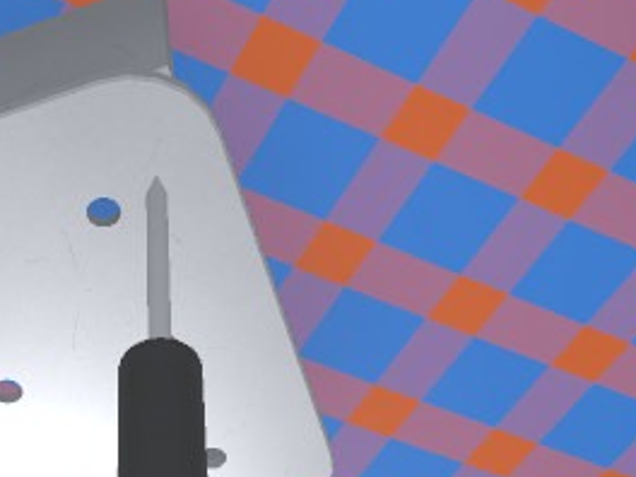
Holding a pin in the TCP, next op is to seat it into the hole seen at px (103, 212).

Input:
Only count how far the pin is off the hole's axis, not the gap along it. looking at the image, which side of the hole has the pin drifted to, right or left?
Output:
right
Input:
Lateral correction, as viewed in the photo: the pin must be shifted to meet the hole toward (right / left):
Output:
Left
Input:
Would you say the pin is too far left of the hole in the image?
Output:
No
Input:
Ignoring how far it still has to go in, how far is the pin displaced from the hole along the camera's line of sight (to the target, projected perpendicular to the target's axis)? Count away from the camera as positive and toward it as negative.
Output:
-8.9 mm
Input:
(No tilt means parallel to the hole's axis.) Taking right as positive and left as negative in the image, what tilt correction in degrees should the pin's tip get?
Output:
-2°
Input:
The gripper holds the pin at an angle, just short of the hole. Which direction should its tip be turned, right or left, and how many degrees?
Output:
Left, 2 degrees
